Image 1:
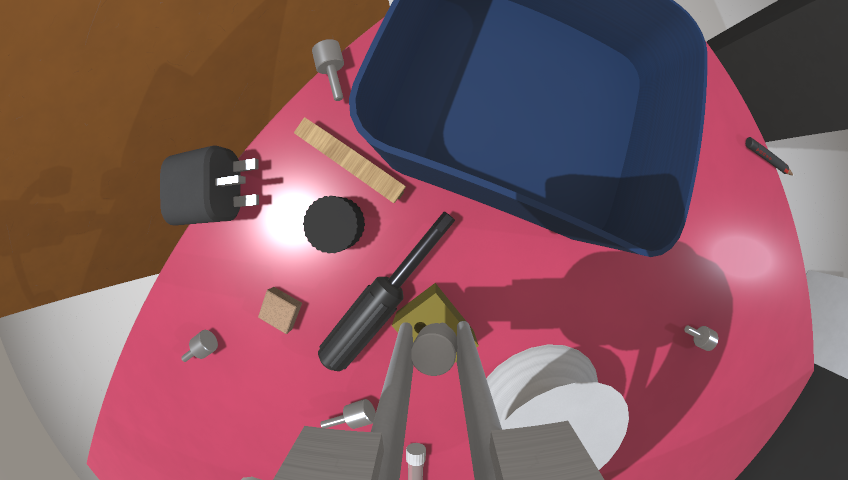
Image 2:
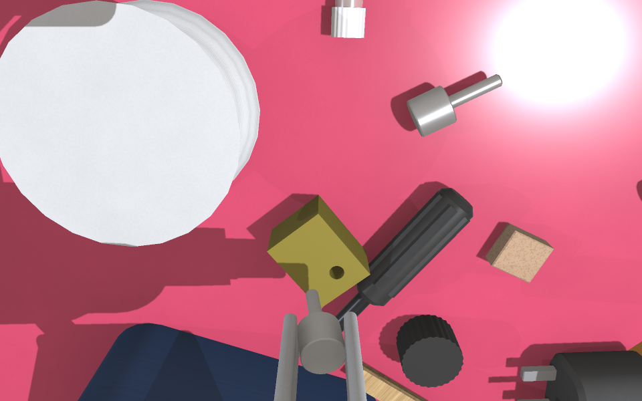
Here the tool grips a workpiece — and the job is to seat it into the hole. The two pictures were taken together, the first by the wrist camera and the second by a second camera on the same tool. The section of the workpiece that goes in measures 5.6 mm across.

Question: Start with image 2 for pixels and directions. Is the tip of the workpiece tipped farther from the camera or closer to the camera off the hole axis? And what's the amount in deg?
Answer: 5° closer
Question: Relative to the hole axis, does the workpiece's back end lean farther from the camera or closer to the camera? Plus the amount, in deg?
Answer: 5° farther
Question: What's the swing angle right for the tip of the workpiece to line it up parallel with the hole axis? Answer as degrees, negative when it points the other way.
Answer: 7
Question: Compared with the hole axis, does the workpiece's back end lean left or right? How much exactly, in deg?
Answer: 7° right
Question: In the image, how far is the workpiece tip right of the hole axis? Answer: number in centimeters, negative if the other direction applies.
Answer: -1.1
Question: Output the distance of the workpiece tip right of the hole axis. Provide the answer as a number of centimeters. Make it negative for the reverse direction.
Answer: -1.1
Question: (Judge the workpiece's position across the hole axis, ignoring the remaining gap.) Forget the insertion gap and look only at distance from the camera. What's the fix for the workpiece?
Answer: Move it toward the camera.
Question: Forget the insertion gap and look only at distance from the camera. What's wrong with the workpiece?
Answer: Too far from the camera.
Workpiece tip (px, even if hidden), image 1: [442, 327]
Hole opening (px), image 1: [420, 327]
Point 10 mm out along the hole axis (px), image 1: [419, 335]
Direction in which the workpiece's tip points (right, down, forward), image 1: [0.15, 0.00, 0.99]
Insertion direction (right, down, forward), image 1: [0.02, -0.09, 1.00]
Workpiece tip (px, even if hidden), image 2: [311, 293]
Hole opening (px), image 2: [336, 272]
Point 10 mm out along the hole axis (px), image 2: [337, 283]
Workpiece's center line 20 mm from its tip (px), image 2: [317, 323]
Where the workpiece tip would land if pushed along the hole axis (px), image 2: [312, 281]
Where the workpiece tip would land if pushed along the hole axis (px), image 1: [442, 320]
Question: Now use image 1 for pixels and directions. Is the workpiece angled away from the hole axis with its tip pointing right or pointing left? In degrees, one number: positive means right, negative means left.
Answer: 7
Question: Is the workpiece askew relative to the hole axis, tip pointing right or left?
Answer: Right
